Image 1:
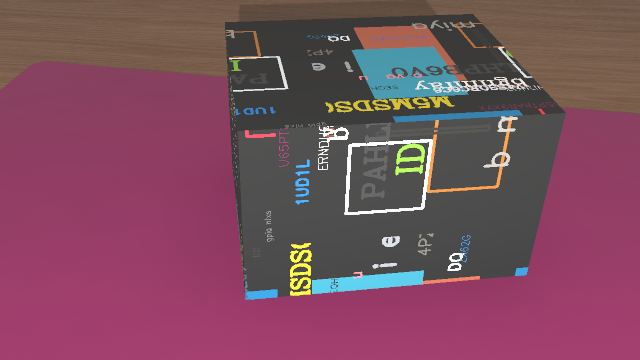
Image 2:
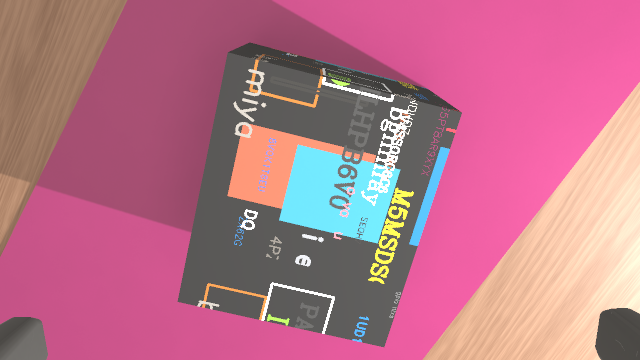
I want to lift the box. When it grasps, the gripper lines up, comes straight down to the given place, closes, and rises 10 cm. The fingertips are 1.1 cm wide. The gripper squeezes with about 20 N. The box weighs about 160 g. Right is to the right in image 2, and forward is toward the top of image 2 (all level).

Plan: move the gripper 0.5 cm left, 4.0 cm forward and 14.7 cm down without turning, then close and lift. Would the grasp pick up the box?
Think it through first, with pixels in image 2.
Open fingertips: [184, 55] and [428, 52]
Their height above the table: 3.7 cm
Way in: clear.
The fingers overlap it by 3.1 cm from their tips.
They meet a corner or a slope.
That's too steep for friction to hold.
Answer: No

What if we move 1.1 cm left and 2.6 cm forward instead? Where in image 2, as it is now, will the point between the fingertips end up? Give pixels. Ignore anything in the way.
[258, 203]

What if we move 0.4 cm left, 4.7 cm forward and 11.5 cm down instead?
[308, 41]

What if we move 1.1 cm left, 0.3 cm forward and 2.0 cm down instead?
[269, 272]

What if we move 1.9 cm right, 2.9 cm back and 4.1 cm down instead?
[389, 344]

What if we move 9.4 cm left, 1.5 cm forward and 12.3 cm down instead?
[76, 124]
